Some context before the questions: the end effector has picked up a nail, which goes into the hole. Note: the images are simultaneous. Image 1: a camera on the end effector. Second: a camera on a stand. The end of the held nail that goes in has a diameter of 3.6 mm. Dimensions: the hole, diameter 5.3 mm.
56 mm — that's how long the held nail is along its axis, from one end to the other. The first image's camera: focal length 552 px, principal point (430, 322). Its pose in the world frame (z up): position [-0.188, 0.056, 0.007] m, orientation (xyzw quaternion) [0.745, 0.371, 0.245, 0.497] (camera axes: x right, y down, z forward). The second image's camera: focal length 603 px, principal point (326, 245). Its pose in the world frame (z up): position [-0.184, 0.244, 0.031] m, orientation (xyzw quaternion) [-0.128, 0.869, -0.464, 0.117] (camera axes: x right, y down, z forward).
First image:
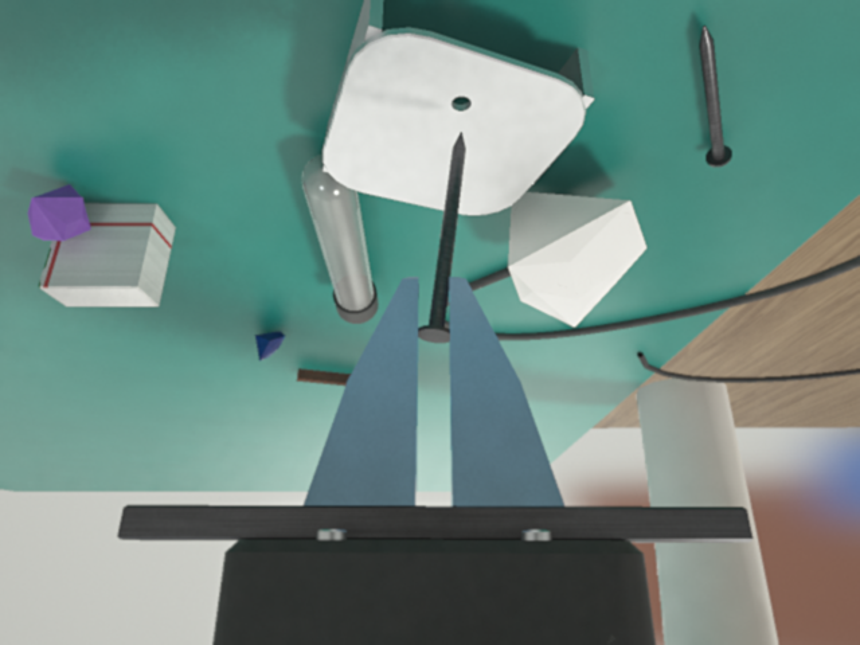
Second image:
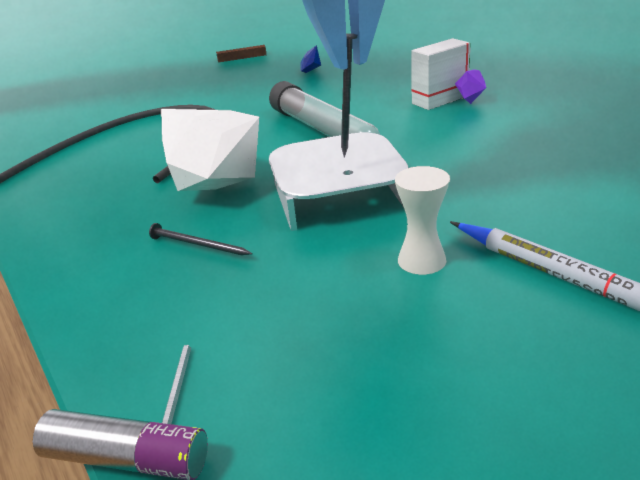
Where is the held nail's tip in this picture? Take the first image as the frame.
(461, 132)
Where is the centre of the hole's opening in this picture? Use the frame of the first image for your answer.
(461, 103)
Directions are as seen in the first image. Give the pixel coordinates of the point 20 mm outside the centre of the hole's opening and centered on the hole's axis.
(462, 167)
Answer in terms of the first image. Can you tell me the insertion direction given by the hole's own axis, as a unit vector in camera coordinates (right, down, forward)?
[0.00, -0.92, 0.39]
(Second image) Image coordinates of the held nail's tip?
(344, 157)
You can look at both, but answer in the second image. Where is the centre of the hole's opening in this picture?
(348, 172)
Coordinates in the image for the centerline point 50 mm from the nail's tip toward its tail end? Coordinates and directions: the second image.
(348, 49)
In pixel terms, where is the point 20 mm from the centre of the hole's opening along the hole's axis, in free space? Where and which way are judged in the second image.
(345, 133)
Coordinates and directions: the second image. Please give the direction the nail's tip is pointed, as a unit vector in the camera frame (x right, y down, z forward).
[-0.02, 0.87, 0.49]
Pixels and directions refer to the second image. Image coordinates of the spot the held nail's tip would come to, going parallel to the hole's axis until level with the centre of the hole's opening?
(345, 171)
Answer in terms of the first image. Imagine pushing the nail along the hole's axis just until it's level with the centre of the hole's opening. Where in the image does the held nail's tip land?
(460, 110)
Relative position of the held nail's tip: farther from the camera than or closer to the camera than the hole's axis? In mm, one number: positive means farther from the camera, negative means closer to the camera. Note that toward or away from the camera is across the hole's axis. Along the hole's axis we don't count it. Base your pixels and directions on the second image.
1.9
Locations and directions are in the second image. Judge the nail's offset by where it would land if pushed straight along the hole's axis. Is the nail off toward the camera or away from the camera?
away from the camera
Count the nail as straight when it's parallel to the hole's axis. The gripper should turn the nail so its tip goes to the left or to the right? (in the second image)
So the tip goes to the right.
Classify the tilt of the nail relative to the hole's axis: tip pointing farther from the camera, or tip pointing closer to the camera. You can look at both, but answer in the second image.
Closer
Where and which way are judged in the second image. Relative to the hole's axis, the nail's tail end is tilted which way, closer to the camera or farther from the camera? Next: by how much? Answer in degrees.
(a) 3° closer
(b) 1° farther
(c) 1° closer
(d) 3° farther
d
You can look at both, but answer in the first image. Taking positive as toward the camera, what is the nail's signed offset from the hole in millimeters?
-2.3 mm
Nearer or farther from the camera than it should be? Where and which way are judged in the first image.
farther
